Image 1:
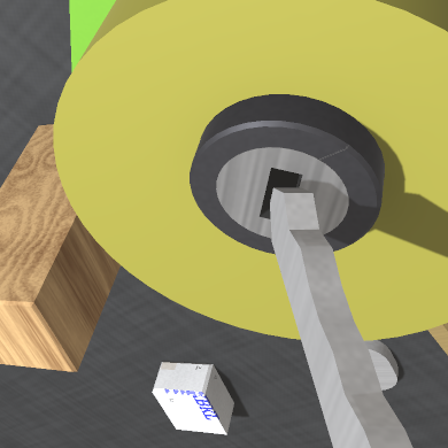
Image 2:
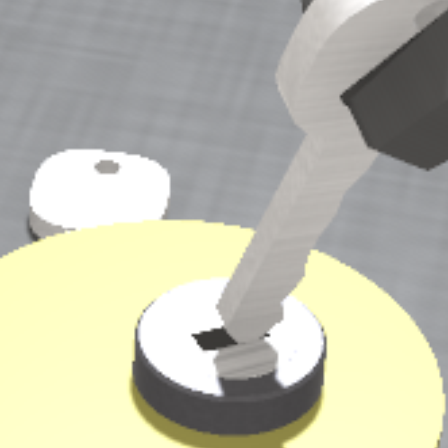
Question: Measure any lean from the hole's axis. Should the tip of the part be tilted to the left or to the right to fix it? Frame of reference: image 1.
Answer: The tip should be tilted to the right.
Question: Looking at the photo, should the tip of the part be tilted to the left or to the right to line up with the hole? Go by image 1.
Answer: To the right.
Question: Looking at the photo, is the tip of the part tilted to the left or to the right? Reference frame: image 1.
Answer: To the left.
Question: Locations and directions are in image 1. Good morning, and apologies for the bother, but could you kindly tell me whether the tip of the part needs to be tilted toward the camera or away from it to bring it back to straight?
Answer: Toward
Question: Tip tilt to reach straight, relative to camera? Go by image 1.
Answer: 6° toward the camera.
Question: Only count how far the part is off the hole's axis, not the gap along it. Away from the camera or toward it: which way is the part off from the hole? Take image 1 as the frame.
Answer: toward
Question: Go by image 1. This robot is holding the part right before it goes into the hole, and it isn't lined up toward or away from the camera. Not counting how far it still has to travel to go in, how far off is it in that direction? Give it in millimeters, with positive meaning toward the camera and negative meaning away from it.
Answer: +1 mm
